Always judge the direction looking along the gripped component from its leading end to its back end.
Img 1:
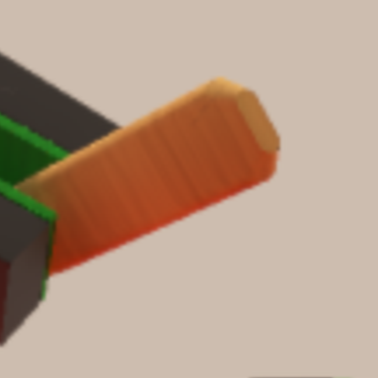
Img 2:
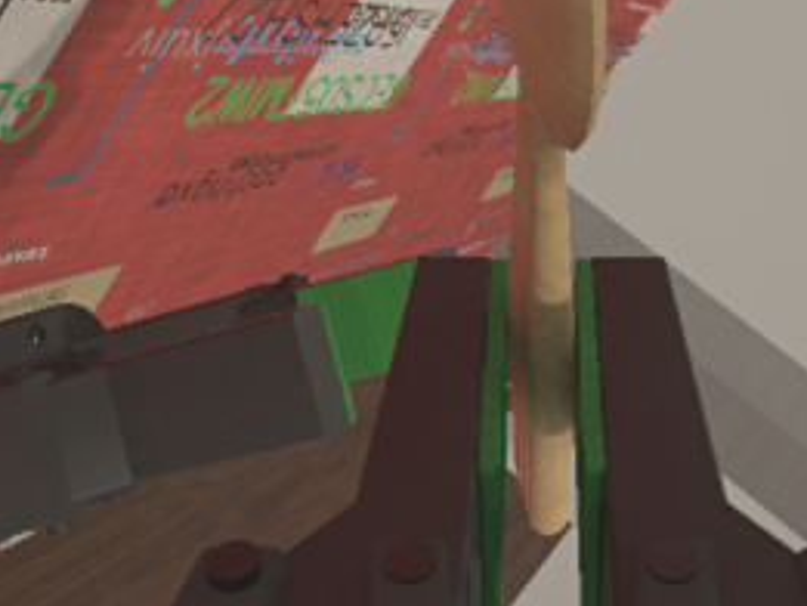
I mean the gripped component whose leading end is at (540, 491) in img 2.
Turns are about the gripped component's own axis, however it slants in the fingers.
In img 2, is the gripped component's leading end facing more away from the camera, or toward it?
away

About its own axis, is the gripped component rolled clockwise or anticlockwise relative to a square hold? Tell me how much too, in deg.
15 deg clockwise

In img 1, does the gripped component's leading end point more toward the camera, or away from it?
toward
